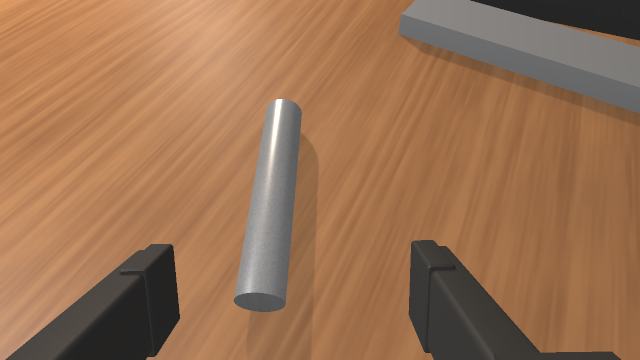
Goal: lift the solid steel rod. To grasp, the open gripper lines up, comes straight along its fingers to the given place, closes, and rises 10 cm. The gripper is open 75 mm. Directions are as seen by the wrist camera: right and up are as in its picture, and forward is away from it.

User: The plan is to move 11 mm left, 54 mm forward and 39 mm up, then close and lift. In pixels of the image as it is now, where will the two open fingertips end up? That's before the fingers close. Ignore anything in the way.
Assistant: [195, 167] and [357, 165]

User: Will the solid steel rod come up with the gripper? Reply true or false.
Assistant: true

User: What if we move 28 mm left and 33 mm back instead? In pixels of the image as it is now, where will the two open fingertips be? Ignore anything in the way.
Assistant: [7, 318] and [321, 314]

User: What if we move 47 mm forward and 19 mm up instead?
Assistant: [216, 212] and [385, 209]

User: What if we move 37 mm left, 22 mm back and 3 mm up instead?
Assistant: [7, 292] and [288, 288]
